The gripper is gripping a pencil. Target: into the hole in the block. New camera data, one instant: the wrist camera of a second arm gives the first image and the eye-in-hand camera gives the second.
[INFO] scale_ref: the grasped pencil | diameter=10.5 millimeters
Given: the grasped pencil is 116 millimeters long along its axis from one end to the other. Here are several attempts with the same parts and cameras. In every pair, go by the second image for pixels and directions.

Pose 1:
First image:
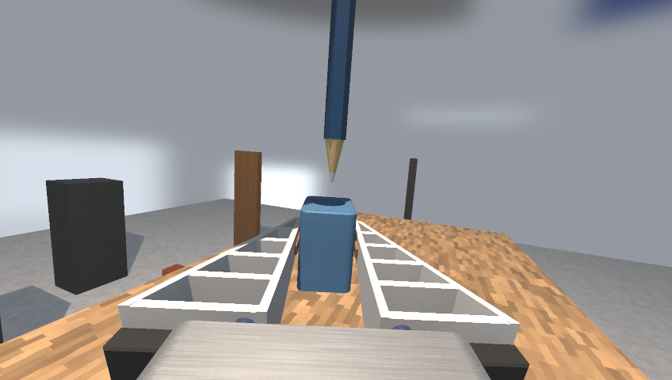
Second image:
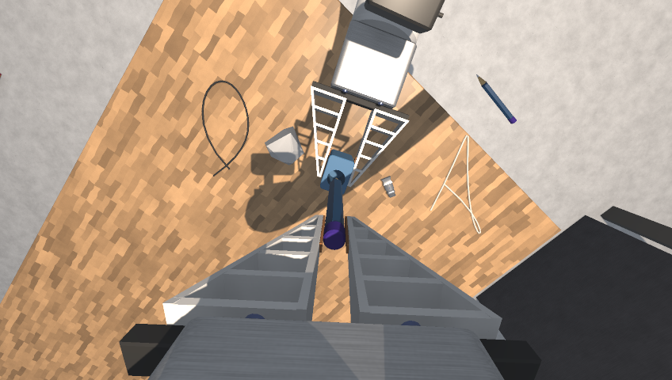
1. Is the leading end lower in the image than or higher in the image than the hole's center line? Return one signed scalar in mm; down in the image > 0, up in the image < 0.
-3
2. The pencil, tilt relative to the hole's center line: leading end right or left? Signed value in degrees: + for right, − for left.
0
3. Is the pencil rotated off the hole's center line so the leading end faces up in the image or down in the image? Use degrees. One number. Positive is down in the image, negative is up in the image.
0
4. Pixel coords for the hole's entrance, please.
(336, 178)

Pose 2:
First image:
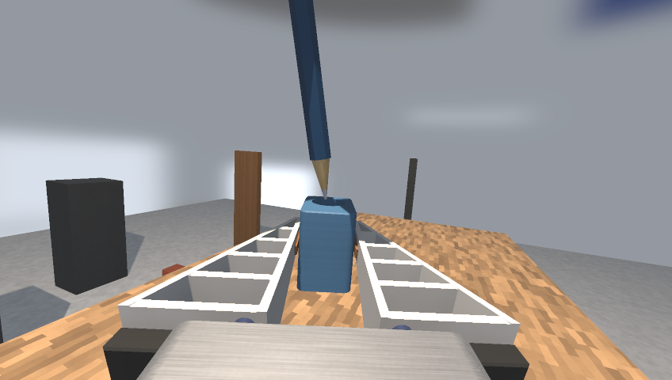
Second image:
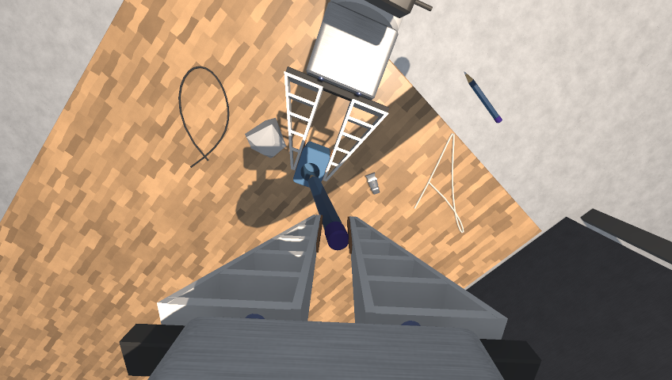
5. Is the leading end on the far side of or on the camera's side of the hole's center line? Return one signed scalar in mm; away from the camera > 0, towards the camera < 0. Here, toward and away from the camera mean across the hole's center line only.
2
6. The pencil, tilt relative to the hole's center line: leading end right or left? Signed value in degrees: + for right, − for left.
-10
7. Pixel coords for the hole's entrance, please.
(310, 172)
